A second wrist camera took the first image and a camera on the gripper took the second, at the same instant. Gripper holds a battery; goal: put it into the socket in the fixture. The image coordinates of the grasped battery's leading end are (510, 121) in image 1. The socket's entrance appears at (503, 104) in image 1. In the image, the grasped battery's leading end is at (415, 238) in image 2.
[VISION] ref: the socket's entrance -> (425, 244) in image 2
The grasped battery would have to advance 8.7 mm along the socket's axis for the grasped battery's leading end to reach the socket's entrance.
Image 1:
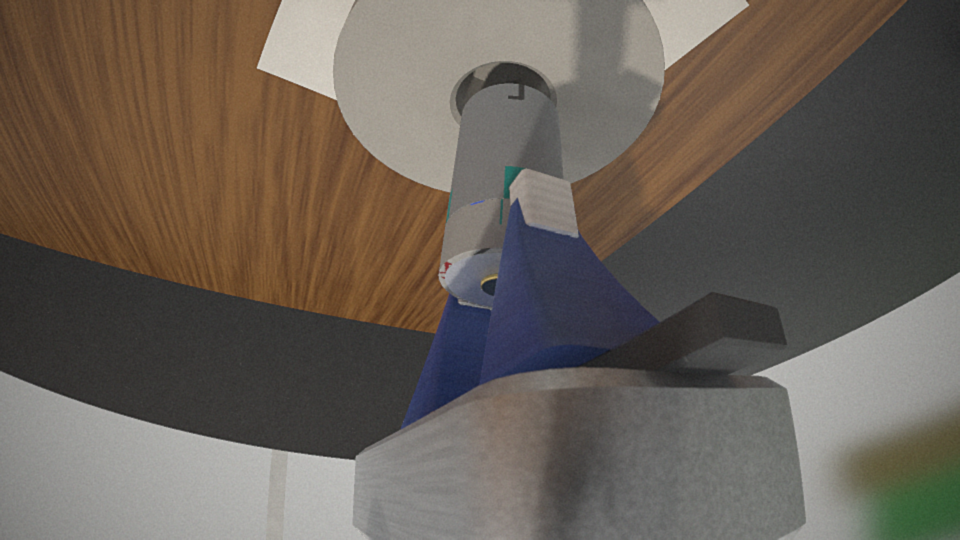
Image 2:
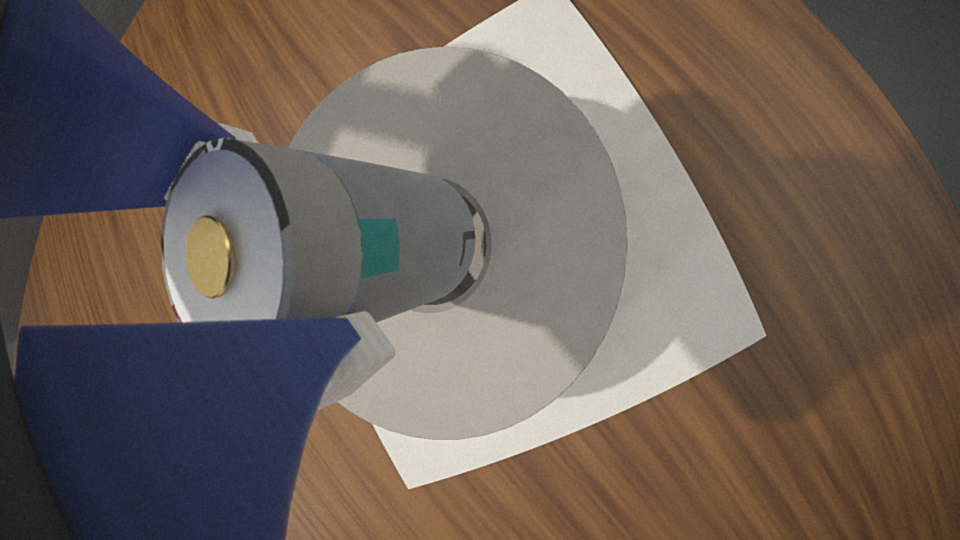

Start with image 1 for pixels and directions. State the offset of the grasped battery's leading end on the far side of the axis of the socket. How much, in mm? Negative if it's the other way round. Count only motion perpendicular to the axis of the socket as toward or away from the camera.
0.5
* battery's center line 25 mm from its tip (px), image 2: (357, 243)
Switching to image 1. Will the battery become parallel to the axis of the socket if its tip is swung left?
yes
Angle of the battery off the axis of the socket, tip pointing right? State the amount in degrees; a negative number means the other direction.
4
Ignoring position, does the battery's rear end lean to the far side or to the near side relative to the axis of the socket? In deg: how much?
near side, 1°
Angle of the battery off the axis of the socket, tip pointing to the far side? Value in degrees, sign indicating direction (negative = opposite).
1
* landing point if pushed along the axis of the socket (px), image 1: (509, 105)
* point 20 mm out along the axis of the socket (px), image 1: (506, 144)
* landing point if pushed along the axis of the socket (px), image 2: (429, 239)
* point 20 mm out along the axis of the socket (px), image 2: (389, 243)
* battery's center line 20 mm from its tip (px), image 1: (508, 164)
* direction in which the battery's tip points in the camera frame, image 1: [0.07, -0.85, 0.52]
